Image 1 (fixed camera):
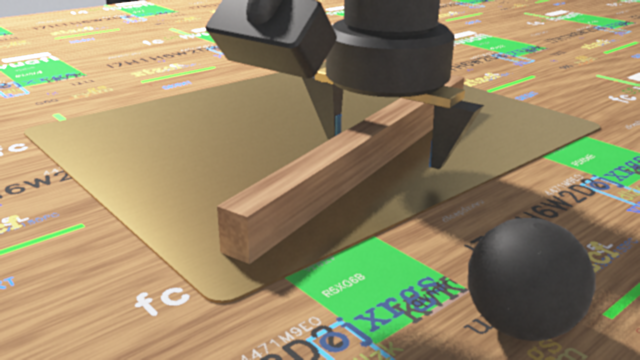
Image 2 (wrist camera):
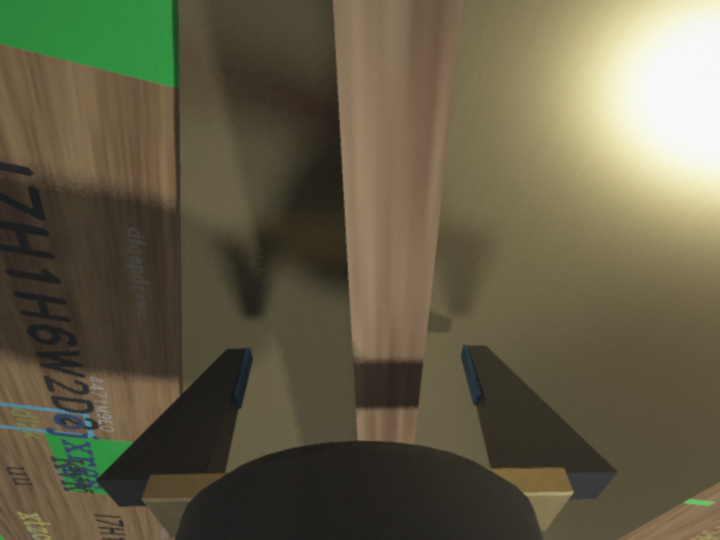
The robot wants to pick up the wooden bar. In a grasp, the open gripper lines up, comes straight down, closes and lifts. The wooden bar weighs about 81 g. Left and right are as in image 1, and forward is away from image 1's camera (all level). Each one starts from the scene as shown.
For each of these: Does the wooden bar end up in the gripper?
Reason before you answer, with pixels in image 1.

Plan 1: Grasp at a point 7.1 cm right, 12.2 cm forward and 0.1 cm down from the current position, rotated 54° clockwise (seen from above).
Open fingertips: [446, 83] and [464, 109]
Their height above the table: 0.8 cm
Way in: clear.
The fingers overlap it by 1.9 cm from their tips.
They only catch its edge, so the first finger pushes it aside.
Answer: No

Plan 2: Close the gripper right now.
Open fingertips: [338, 141] and [430, 165]
Their height above the table: 0.9 cm
Way in: clear.
The fingers overlap it by 1.7 cm from their tips.
Width at the pads: 1.8 cm
Once gripped, the pads press on it head-on.
Weight: about 81 g
Center of mass: [371, 144], 0.1 cm horizontally from the middle of where it's gripped
The pads can hold that.
Answer: Yes
